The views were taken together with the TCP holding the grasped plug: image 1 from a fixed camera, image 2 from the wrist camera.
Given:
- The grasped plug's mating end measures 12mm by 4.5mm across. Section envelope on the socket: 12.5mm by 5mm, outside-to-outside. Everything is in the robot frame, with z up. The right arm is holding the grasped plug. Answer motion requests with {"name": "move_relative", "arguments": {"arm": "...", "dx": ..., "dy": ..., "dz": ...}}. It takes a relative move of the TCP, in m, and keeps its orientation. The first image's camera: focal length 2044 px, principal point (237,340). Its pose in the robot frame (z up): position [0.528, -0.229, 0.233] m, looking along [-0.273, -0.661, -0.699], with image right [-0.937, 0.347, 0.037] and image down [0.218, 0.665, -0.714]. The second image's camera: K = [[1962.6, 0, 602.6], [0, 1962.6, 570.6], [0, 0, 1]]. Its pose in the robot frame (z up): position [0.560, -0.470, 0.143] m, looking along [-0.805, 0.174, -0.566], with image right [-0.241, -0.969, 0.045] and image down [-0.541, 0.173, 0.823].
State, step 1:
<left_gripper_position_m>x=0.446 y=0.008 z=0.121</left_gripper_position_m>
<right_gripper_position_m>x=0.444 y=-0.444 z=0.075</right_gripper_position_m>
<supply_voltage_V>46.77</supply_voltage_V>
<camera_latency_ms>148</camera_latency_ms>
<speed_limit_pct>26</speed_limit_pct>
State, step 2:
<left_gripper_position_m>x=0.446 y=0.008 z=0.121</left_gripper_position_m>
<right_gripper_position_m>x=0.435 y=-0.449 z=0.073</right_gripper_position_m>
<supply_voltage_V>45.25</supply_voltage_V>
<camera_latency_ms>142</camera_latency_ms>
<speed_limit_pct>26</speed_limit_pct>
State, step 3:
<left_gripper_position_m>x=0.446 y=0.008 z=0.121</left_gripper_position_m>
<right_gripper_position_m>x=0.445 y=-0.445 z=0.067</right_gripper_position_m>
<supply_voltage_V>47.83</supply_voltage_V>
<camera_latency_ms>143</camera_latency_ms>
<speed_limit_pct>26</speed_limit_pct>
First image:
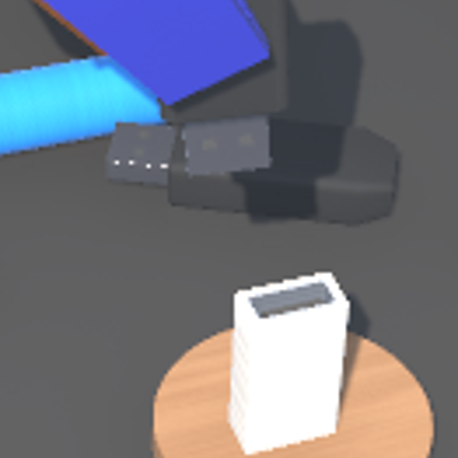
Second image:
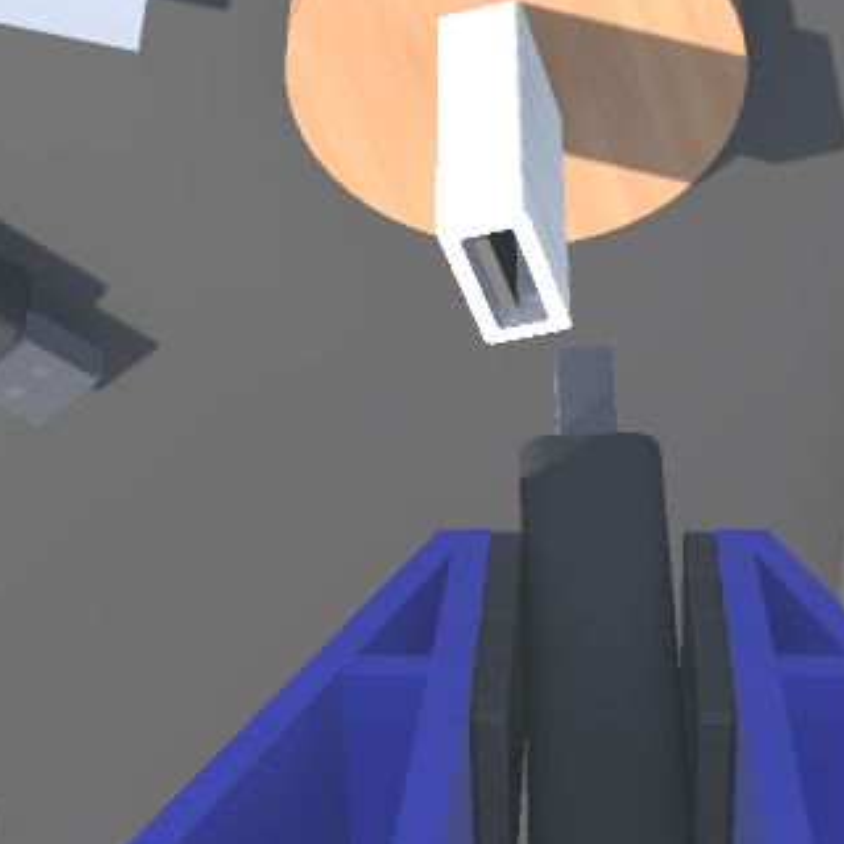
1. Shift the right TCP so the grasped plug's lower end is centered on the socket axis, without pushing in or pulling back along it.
{"name": "move_relative", "arguments": {"arm": "right", "dx": -0.008, "dy": 0.008, "dz": 0.000}}

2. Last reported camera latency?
143 ms
